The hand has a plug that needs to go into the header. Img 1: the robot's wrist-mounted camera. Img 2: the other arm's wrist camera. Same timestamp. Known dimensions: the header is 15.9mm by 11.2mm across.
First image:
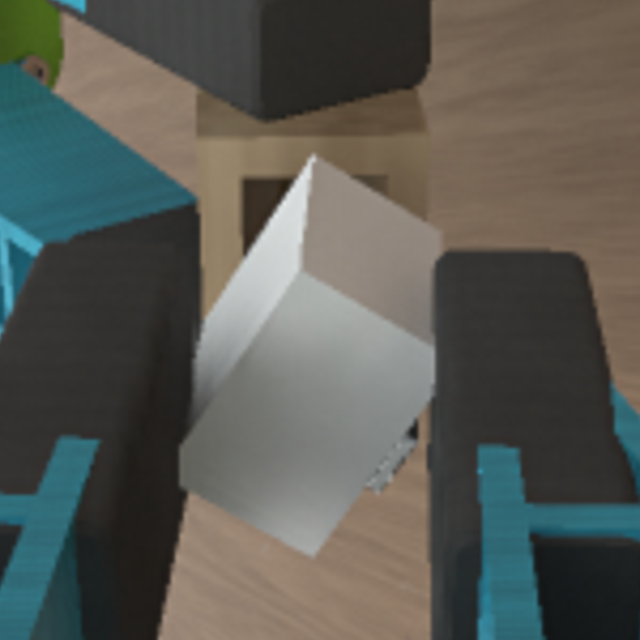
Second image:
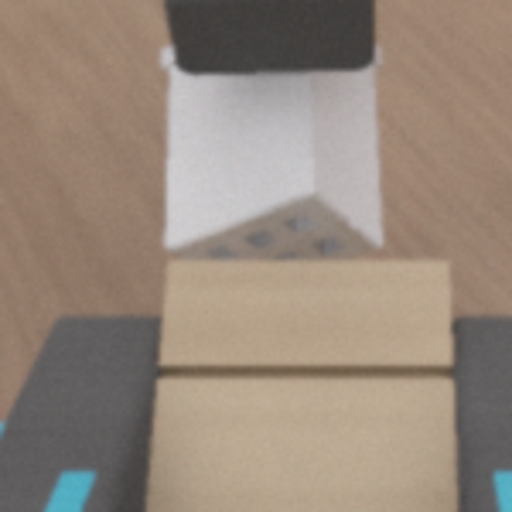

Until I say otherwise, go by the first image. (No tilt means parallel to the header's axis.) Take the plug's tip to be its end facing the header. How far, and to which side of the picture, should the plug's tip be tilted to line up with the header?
5° to the left

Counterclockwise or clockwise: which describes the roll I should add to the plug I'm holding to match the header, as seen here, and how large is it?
Counterclockwise, 32°.

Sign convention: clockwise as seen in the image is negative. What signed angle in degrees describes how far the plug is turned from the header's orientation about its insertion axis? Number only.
-32

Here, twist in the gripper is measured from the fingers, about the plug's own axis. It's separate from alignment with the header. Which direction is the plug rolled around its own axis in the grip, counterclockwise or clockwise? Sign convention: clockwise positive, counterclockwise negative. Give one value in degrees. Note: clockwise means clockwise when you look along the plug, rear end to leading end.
32

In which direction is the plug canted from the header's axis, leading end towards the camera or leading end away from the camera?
away

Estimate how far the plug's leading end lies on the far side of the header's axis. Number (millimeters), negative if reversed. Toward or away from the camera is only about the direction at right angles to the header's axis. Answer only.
-3.5

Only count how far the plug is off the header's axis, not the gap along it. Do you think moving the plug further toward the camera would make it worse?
Yes

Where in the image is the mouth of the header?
[314, 270]

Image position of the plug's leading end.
[321, 275]

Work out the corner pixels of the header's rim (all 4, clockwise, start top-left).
[240, 177], [387, 175], [383, 357], [245, 360]

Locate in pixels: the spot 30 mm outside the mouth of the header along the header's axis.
[339, 476]

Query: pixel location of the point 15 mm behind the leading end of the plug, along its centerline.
[311, 367]

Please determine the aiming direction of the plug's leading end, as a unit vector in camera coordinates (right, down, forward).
[0.01, -0.49, 0.87]

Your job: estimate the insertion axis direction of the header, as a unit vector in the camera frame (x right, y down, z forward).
[-0.08, -0.52, 0.85]

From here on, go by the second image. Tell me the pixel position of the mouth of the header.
[312, 324]

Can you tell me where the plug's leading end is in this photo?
[274, 250]

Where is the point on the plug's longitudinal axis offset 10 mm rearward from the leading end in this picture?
[273, 156]

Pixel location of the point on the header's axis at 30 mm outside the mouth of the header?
[319, 66]

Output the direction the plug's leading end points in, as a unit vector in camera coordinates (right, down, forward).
[0.04, 0.91, -0.41]

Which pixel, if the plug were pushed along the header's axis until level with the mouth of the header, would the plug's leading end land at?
[271, 325]

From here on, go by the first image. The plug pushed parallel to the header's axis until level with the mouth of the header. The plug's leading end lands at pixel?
[315, 229]

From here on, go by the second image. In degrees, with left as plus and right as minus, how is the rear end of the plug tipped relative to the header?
+3°

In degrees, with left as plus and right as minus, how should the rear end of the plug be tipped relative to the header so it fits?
-3°

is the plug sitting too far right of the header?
no

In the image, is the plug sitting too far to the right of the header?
No
